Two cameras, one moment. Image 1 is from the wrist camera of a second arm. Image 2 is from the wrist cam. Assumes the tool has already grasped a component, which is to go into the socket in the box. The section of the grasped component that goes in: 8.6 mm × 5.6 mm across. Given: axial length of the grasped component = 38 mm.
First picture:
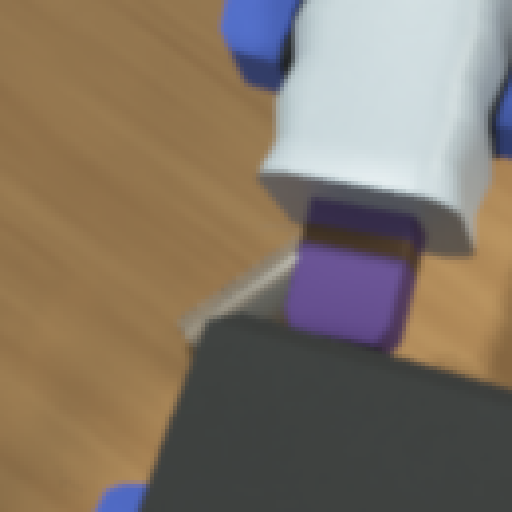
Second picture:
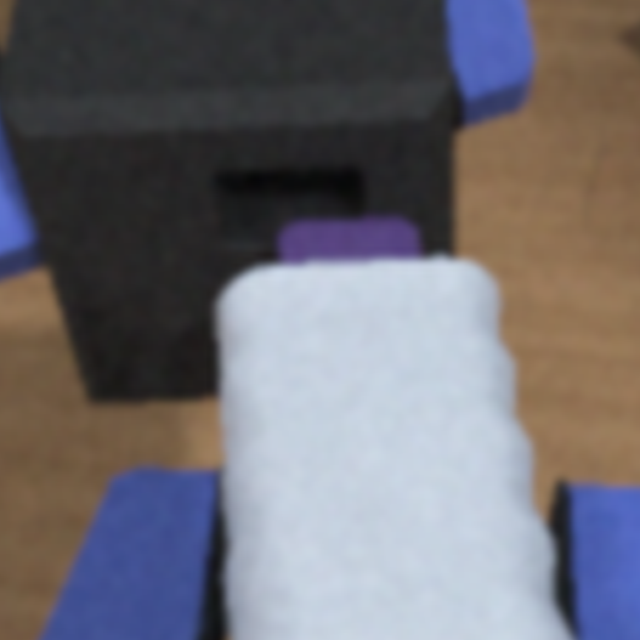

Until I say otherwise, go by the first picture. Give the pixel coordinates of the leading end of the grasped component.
[339, 343]
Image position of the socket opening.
[369, 371]
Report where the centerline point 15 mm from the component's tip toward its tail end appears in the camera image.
[383, 160]
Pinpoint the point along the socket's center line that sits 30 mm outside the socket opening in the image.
[484, 23]
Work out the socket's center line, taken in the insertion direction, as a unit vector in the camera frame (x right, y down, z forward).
[-0.30, 0.94, -0.15]
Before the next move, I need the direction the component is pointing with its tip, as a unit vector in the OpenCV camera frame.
[-0.23, 0.97, -0.07]
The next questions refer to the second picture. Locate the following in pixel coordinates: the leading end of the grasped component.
[347, 249]
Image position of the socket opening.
[292, 208]
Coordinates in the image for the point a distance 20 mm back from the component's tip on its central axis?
[374, 484]
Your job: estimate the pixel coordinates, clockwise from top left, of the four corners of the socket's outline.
[211, 174], [363, 167], [368, 240], [224, 247]
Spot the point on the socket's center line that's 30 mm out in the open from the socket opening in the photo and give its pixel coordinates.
[286, 616]
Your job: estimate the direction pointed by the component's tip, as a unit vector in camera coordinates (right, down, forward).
[-0.12, -0.73, 0.68]
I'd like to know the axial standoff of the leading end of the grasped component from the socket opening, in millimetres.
2.0
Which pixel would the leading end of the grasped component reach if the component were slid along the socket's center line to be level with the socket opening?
[346, 227]
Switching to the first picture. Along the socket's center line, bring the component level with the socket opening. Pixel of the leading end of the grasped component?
[331, 366]
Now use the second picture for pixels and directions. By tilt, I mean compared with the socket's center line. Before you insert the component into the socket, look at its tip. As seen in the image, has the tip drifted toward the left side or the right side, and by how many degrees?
The left side, 4 degrees
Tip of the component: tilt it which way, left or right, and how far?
4° to the right
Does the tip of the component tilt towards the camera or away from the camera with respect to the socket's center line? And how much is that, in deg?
5° away
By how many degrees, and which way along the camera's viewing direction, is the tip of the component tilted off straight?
5° away from the camera
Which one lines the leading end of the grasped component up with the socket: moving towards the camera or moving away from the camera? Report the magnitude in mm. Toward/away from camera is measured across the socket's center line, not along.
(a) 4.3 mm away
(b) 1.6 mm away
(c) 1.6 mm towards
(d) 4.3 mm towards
c
